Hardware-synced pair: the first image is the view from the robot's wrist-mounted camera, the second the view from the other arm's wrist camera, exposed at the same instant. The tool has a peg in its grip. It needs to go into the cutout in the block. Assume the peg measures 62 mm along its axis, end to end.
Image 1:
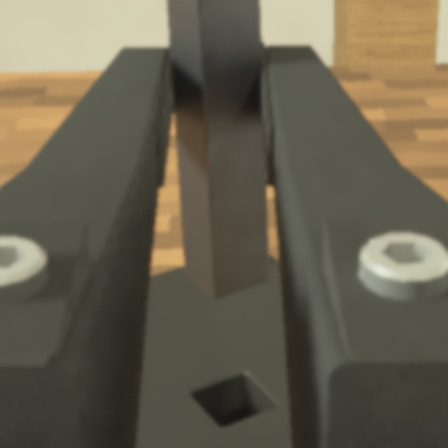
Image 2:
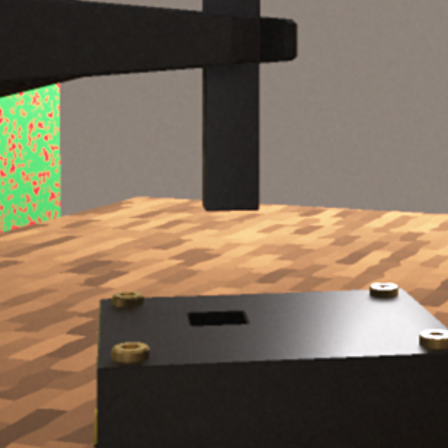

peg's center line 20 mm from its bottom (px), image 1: [220, 160]
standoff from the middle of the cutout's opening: 21.1 mm

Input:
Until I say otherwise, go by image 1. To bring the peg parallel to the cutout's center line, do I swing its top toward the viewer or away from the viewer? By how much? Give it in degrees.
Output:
1 degree away

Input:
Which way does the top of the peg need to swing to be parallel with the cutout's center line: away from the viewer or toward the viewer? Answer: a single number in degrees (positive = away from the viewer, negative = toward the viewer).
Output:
1
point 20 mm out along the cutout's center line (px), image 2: [218, 213]
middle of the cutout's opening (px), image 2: [217, 318]

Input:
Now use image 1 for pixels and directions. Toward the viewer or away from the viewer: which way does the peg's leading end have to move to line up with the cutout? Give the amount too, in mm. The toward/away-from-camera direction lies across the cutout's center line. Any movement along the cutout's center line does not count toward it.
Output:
2.1 mm toward

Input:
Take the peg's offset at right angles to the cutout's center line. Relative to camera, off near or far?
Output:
Far
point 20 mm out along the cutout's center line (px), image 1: [231, 289]
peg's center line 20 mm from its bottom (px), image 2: [230, 102]
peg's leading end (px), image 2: [230, 208]
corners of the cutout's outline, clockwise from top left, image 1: [188, 391], [244, 370], [278, 404], [221, 426]
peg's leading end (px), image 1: [226, 276]
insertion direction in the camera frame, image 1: [0.01, 0.94, 0.35]

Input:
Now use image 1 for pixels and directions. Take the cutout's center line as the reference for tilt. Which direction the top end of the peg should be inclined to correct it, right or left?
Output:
It should be inclined to the right.
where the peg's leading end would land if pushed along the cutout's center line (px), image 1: [228, 389]
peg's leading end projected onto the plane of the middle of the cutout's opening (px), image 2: [229, 318]

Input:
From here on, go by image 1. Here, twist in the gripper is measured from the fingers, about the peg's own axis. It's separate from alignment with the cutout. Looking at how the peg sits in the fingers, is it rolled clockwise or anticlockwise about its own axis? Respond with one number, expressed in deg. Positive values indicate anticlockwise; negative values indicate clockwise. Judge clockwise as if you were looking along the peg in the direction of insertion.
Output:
30
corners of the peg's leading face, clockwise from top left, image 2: [201, 205], [253, 205], [259, 211], [205, 211]
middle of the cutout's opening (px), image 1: [233, 397]
